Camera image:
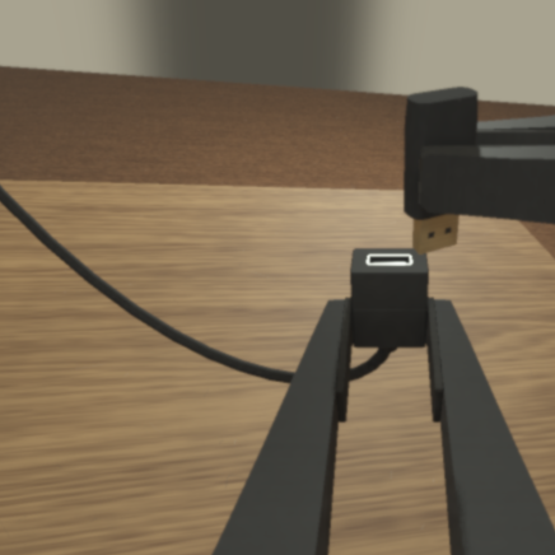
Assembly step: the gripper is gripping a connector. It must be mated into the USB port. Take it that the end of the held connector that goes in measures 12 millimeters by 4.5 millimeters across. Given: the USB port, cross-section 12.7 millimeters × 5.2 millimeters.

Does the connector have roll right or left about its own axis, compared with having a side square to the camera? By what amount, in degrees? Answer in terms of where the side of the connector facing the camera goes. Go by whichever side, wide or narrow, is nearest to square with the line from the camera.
31 deg right
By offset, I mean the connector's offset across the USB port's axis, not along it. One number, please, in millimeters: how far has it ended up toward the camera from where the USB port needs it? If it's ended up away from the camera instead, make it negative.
+10 mm
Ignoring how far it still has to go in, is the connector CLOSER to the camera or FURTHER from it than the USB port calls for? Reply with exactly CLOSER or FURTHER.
CLOSER
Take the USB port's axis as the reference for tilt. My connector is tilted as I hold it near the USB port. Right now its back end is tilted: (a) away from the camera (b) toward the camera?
b
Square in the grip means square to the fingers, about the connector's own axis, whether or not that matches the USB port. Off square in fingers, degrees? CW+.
-26°
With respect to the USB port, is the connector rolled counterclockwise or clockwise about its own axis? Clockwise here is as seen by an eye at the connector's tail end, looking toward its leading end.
Counterclockwise
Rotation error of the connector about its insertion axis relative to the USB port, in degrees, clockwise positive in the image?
-26
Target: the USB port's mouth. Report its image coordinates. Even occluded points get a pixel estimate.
(389, 259)
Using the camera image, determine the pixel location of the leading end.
(434, 246)
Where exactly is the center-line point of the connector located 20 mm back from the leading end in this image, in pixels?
(438, 181)
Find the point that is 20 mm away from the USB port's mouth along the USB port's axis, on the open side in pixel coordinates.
(389, 198)
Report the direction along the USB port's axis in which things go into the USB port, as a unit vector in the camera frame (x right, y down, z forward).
[0.00, 0.88, 0.48]
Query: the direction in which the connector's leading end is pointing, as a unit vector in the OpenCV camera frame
[0.00, 0.82, 0.57]
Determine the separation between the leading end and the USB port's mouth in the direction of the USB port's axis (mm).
10
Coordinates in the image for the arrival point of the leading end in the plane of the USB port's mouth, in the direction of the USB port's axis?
(433, 277)
